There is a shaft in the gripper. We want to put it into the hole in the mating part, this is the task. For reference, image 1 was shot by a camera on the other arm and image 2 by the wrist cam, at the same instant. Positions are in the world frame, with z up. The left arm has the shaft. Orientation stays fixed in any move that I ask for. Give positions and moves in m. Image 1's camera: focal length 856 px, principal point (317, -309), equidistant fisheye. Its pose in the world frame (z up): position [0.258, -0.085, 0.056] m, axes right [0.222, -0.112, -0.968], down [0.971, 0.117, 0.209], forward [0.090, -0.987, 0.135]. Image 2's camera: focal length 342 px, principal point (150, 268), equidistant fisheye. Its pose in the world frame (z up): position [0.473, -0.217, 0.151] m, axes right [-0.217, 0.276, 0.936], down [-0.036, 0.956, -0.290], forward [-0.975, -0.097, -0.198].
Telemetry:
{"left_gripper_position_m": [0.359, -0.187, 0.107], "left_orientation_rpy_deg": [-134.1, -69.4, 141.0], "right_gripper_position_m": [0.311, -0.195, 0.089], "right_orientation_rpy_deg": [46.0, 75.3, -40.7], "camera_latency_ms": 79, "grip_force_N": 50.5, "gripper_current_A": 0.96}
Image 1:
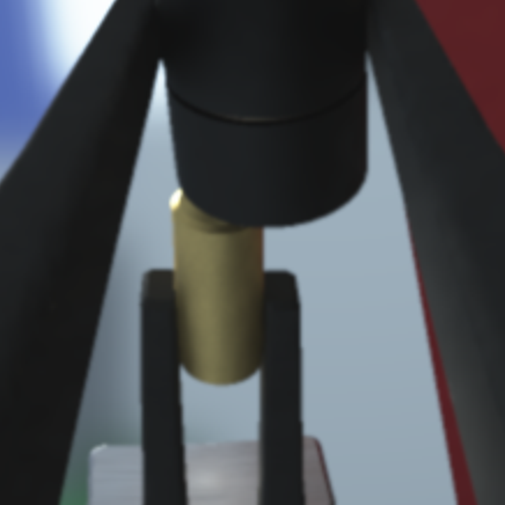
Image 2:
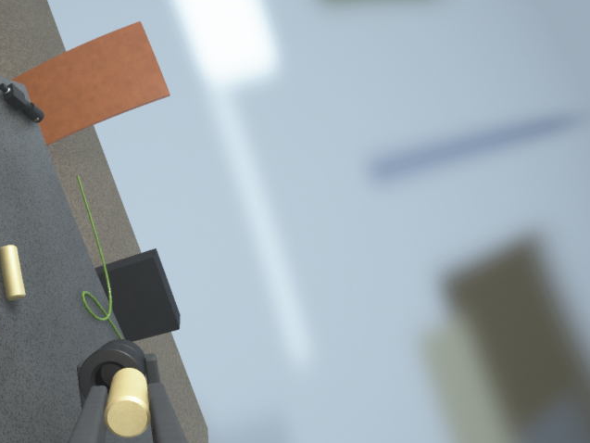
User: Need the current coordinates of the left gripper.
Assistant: [0.359, -0.187, 0.107]
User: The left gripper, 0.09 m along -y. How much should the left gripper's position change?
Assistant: [0.000, -0.090, 0.000]
